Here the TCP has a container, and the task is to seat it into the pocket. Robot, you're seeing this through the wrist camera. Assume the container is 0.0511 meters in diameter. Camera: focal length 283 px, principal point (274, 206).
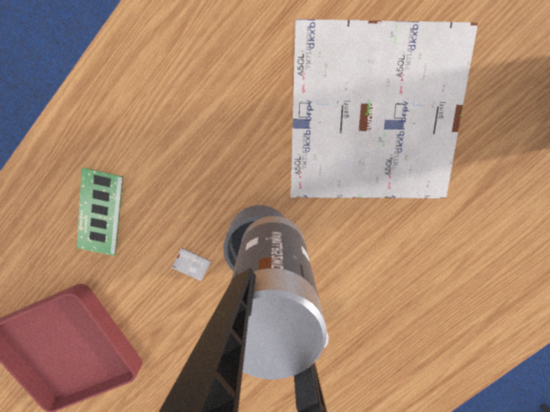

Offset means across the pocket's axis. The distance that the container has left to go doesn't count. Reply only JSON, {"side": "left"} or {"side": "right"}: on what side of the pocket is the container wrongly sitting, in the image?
{"side": "right"}

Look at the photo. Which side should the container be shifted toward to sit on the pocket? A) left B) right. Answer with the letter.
A

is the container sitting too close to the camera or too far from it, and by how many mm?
too close to the camera, 10.5 mm
